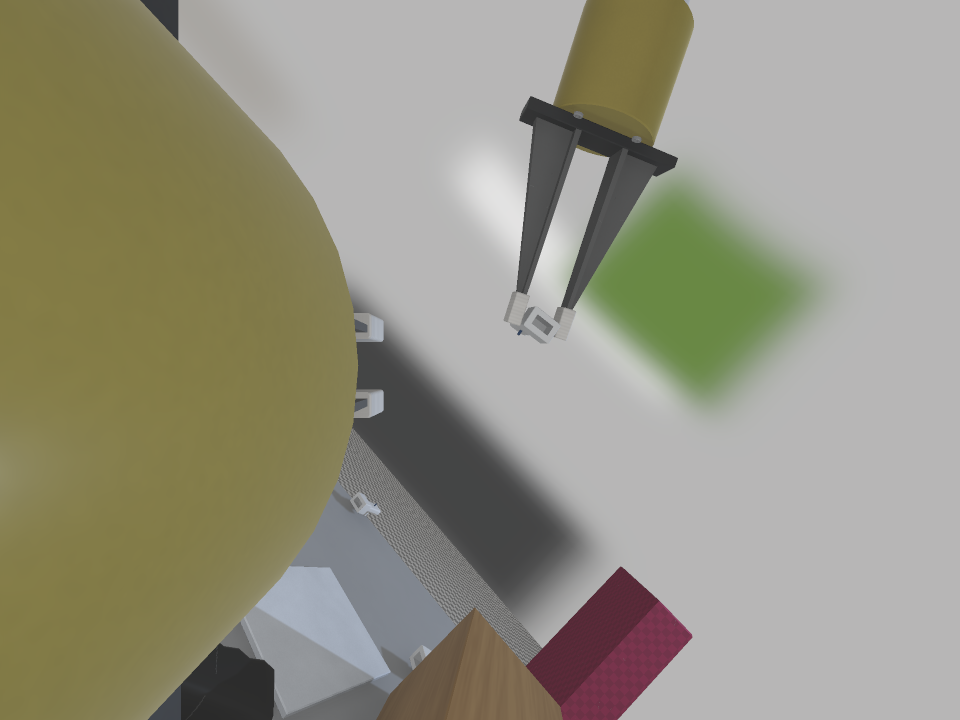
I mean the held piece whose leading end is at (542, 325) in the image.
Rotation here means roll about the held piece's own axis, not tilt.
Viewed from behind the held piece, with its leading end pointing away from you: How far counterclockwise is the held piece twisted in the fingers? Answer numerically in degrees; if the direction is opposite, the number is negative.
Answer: 18

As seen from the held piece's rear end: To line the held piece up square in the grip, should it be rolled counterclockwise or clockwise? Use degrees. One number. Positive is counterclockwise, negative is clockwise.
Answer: -18

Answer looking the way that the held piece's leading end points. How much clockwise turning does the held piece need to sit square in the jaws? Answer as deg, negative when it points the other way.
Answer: 18

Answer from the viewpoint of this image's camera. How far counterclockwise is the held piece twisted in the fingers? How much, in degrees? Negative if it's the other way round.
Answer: -18
